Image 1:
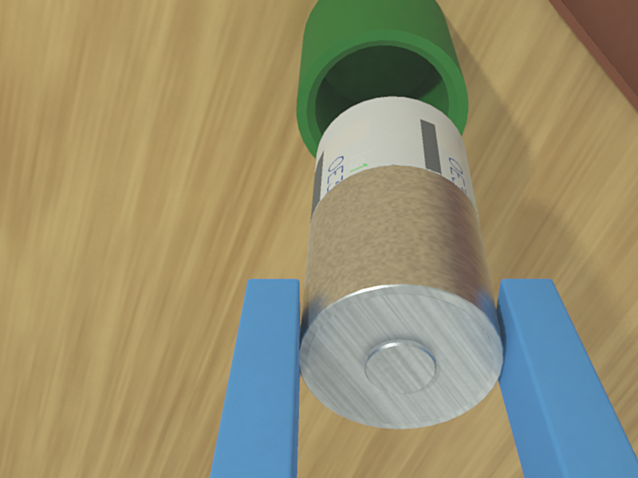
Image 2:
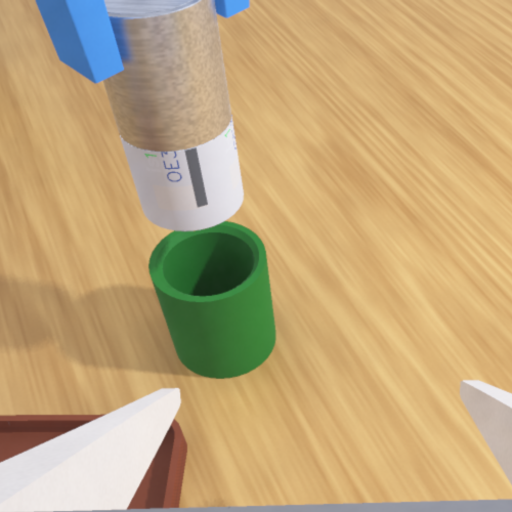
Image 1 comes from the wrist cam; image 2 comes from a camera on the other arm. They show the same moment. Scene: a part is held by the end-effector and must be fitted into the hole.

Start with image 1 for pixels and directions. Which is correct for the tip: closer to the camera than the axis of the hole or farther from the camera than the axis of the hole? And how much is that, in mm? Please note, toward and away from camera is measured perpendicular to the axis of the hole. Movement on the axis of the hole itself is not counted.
0.6 mm closer

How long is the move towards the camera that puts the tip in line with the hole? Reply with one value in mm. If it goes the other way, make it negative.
-0.6

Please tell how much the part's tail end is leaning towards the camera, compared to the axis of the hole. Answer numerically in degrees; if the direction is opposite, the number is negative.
-2

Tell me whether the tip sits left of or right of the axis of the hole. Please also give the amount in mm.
0.8 mm right

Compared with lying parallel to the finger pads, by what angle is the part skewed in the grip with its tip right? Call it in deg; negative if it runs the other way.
3
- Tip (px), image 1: (390, 163)
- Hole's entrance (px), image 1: (382, 112)
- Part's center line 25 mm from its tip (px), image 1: (393, 230)
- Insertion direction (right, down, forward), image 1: [0.02, -0.57, 0.82]
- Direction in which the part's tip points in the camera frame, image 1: [0.05, -0.60, 0.79]
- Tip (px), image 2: (193, 200)
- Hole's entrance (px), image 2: (207, 258)
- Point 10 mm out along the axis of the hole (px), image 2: (202, 237)
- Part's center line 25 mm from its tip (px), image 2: (176, 127)
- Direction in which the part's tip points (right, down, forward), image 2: [0.03, 0.61, 0.79]
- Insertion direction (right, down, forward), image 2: [0.02, 0.57, 0.82]
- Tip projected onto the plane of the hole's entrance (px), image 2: (207, 260)
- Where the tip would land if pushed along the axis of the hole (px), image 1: (385, 110)
